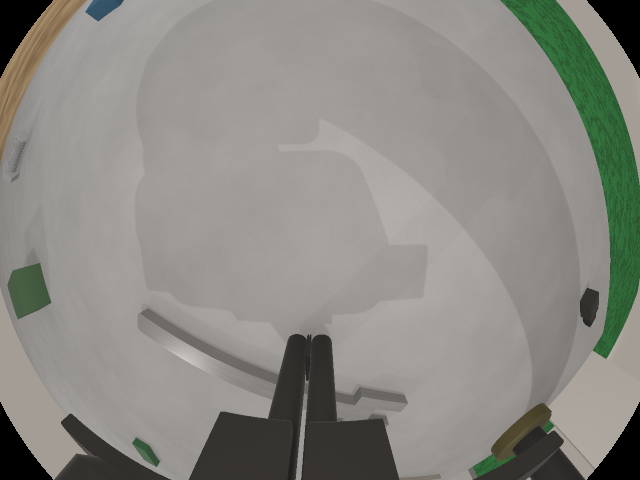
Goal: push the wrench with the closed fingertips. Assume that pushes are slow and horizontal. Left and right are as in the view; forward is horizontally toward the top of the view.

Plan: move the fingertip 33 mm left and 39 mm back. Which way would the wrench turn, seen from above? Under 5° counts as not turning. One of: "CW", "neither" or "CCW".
CCW

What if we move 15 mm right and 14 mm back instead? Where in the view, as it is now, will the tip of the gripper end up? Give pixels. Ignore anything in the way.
(341, 369)

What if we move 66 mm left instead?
(185, 333)

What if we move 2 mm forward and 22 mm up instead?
(306, 375)
